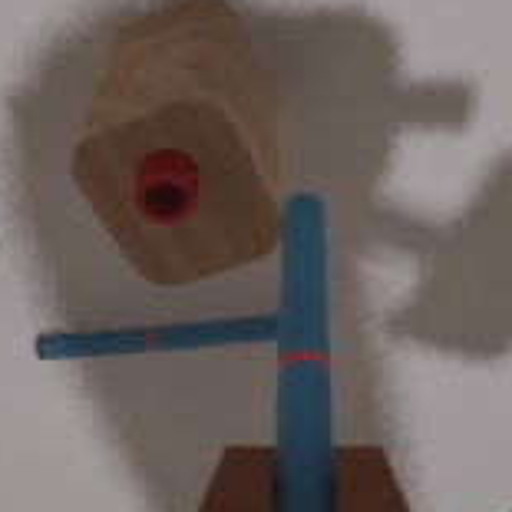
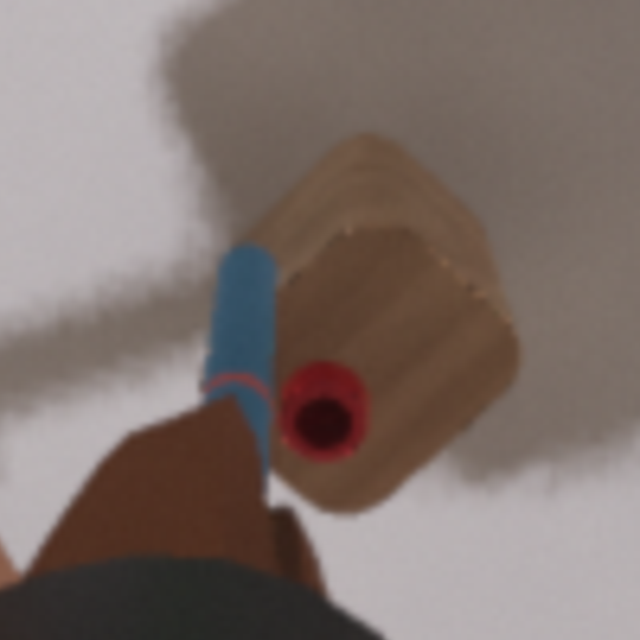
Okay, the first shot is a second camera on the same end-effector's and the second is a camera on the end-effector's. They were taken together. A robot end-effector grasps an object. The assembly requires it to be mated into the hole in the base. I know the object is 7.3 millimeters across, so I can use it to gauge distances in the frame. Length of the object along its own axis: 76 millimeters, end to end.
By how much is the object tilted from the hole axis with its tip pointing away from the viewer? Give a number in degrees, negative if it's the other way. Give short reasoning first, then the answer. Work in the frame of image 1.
Tip at (303, 206)
50 mm back along its center line: (303, 432)
If it were straight, that would be at (326, 434)
The difference has a component of 1.7 px toward the viewer
At about 4.8 px/mm, that's 1.7 / 4.8 = 0.4 mm
Its tail end leans asin(0.4 / 50) = 0° that way
Final answer: 0

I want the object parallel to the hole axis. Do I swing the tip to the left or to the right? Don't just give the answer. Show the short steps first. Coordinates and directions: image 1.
Tip at (303, 206)
50 mm back along its center line: (303, 432)
If it were straight, that would be at (326, 434)
The difference has a component of 22.7 px to the left
At about 7.74 px/mm, that's 22.7 / 7.74 = 2.9 mm
Its tail end leans asin(2.9 / 50) = 3° that way, so its tip points to the right
Final answer: Left

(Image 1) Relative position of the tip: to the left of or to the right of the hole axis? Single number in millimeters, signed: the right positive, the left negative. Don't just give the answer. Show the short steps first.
Tip at (303, 206), hole at (164, 200)
Gap along the axis ≈ 2.7 mm
Pushed straight in, it lands at (302, 197)
Its miss has a component of 138.3 px to the right
Scale that way ≈ 5.67 px/mm
Offset = 138.3 / 5.67 = 24.4 mm
Final answer: 24.4
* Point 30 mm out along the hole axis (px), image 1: (150, 317)
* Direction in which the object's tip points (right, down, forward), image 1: [0.00, -0.55, 0.83]
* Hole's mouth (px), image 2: (324, 423)
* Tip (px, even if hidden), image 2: (248, 268)
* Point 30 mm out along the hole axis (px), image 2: (323, 527)
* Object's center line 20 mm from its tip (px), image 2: (242, 332)
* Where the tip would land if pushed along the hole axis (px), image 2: (249, 262)

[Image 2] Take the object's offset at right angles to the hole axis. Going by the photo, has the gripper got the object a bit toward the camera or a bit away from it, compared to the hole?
A bit toward the camera, 21.7 mm.
